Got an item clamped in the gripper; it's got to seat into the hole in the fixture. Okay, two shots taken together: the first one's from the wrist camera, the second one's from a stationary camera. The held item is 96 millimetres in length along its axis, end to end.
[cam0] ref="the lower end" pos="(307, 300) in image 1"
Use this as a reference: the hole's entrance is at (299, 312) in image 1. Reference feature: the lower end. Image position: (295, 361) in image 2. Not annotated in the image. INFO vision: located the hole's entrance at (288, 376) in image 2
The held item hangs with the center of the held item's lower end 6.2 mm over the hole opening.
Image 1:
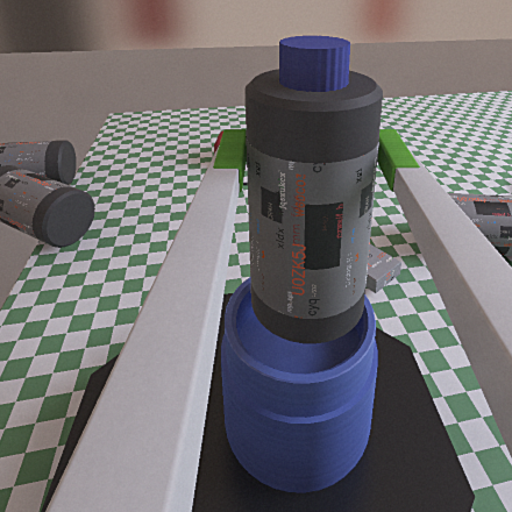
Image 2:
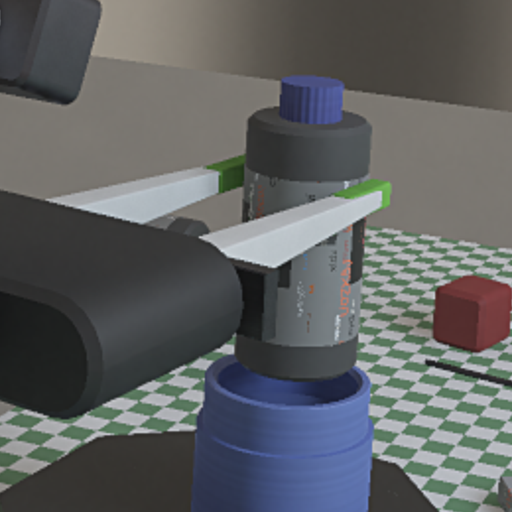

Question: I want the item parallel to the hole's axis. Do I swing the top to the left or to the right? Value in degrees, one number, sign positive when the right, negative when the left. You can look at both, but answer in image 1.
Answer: 0.1
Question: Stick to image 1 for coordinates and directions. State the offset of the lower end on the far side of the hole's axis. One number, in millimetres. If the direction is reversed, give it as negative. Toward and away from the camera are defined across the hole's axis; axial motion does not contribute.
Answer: 0
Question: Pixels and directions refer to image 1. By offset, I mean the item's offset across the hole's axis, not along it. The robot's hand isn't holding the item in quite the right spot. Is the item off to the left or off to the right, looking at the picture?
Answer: It's off to the right.
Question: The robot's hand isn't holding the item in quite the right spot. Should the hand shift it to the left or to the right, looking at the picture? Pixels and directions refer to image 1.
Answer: It should shift it to the left.
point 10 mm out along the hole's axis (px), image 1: (300, 291)
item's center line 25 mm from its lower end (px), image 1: (308, 244)
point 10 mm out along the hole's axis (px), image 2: (290, 348)
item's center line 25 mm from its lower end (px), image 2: (299, 289)
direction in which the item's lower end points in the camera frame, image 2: [-0.06, 0.99, 0.13]
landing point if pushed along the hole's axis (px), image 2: (294, 379)
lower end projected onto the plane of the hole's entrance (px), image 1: (306, 313)
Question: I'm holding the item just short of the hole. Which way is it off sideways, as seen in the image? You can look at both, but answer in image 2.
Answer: Right.
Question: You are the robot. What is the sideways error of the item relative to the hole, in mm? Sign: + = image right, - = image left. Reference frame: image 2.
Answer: +2 mm
